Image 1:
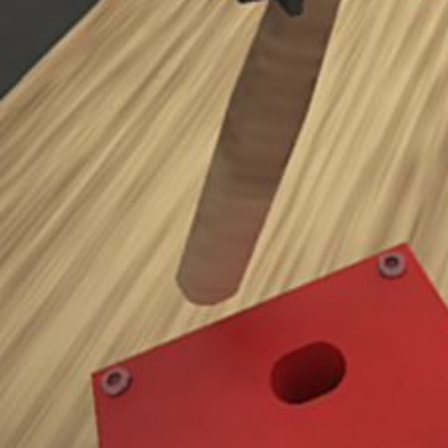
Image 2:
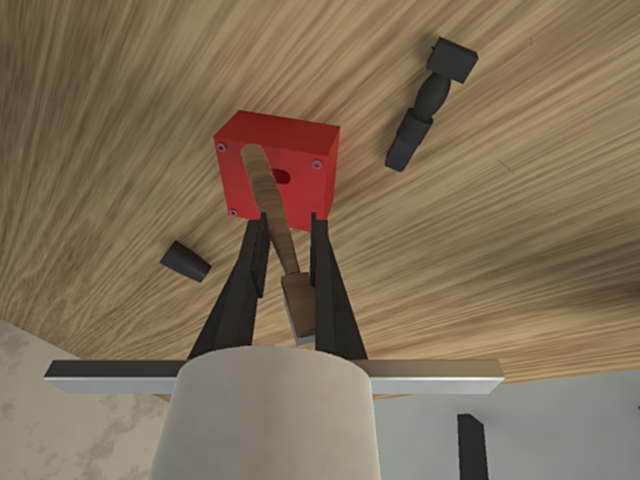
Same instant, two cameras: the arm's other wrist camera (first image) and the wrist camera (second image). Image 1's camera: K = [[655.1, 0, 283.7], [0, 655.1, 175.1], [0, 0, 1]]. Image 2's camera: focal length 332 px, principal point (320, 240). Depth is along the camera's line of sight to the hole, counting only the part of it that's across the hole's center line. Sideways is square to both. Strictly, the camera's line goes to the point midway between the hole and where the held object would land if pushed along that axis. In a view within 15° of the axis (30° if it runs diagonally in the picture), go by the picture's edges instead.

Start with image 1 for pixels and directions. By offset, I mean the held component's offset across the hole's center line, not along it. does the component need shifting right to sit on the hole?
yes
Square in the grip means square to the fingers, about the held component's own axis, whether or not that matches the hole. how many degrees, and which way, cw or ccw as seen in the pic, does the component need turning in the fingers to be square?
8° ccw
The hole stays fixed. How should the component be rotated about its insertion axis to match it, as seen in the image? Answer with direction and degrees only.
counterclockwise 5 degrees
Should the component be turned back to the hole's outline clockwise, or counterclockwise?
counterclockwise
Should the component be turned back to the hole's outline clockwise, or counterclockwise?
counterclockwise
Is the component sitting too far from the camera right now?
Yes
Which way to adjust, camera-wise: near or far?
Near.
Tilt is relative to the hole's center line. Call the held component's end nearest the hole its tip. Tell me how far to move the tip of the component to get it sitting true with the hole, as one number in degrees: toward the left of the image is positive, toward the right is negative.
-32°
